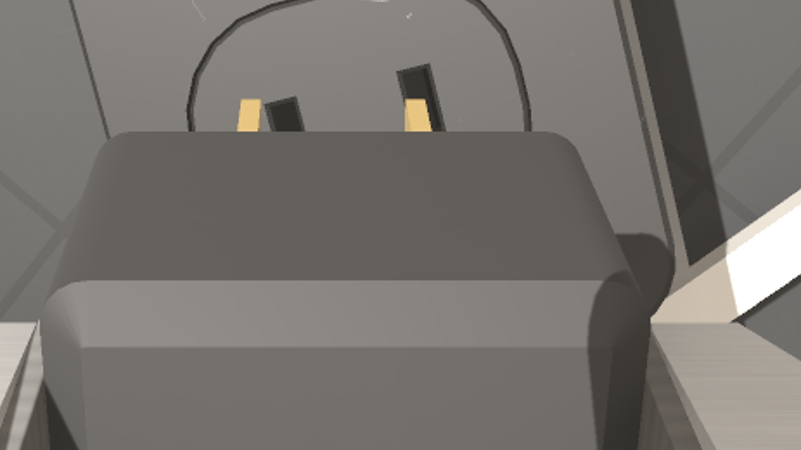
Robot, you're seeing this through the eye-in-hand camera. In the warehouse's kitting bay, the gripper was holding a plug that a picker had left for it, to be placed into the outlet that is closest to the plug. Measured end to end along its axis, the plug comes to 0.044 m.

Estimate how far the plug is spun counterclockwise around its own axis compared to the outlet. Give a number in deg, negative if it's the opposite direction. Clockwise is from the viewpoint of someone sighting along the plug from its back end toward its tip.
-15.7
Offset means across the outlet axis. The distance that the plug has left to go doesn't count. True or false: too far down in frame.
False
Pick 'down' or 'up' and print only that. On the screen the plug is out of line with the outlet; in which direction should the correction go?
down
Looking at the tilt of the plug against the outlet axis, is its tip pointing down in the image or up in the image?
up
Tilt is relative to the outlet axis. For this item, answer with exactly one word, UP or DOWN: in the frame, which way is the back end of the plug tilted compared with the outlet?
DOWN
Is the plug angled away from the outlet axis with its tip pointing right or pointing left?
left
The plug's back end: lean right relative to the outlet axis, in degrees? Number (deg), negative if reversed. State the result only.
9.3
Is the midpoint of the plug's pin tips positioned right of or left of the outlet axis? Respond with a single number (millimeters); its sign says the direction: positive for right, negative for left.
1
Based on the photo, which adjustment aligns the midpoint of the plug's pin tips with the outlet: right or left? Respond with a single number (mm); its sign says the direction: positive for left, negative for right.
1
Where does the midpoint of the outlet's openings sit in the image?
(356, 125)
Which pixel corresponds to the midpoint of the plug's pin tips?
(332, 135)
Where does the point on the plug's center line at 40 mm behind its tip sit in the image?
(343, 407)
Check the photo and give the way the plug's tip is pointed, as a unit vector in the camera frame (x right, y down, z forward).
[0.00, -0.42, 0.91]
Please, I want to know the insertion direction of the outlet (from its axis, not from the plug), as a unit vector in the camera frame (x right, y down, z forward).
[0.17, -0.18, 0.97]
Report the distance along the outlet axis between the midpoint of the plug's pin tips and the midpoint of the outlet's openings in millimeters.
Can't tell exactly from nearly end-on: roughly 15 to 30 mm. A look from the side would help.
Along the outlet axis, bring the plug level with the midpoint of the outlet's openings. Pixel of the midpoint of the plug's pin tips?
(365, 109)
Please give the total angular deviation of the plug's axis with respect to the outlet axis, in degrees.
17.3°
